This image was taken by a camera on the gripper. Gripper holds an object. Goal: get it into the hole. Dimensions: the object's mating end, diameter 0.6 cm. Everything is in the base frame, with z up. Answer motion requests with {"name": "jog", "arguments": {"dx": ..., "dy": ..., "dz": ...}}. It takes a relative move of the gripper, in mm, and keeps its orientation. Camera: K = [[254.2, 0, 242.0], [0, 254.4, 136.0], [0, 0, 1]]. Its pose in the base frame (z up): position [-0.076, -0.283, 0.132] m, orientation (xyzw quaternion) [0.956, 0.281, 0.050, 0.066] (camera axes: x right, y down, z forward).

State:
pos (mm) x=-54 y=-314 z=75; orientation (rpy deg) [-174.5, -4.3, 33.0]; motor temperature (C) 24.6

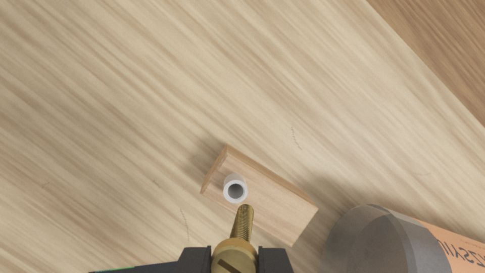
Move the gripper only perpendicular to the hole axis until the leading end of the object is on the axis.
{"name": "jog", "arguments": {"dx": -2, "dy": -2, "dz": 0}}
